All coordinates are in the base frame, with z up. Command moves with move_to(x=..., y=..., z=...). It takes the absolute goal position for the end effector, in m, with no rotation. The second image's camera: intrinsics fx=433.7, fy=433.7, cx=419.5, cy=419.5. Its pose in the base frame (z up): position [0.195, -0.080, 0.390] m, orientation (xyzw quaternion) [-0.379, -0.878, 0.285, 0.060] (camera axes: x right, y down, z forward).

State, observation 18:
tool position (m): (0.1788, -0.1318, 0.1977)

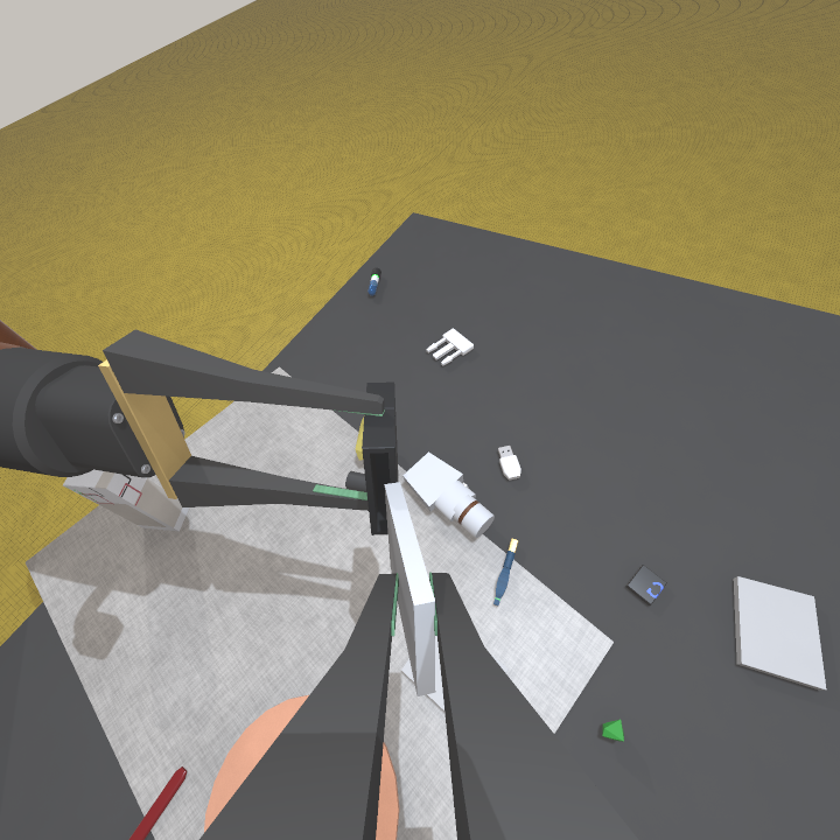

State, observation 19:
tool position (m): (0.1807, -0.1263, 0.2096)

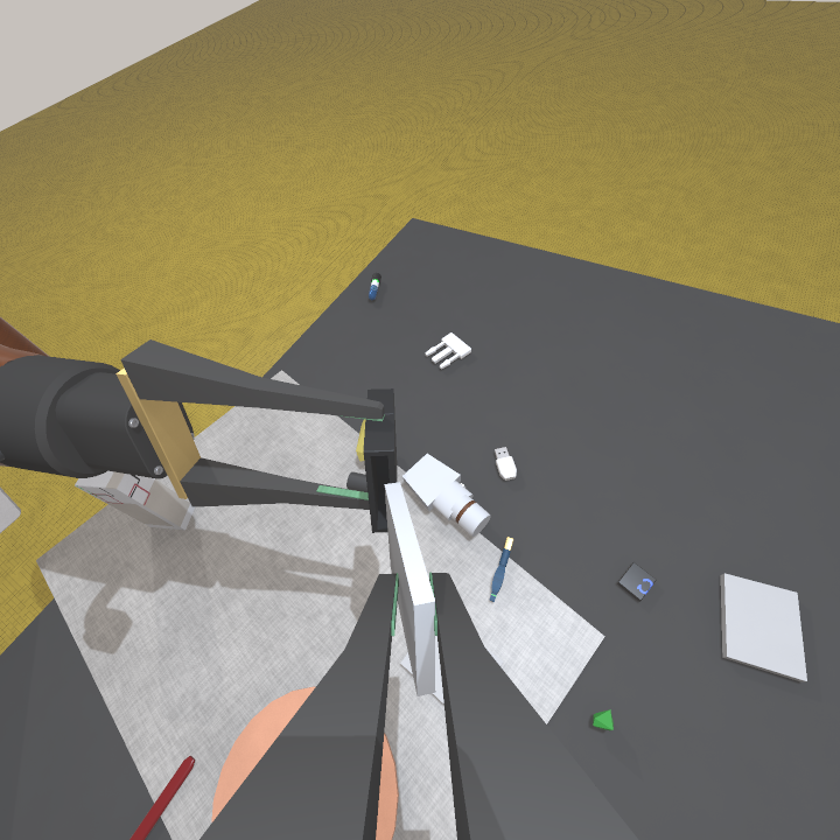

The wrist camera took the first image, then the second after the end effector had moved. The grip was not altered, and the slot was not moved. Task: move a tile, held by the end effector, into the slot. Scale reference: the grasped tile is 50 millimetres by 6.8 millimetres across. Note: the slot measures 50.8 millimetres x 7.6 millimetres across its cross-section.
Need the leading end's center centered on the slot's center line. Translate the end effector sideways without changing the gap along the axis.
move_to(x=0.1830, y=-0.1310, z=0.2164)
